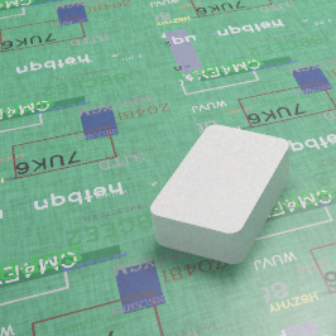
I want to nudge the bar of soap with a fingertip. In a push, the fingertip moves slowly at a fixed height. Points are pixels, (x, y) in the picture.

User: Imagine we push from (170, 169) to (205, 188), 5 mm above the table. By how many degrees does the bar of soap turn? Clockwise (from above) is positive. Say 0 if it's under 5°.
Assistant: 0
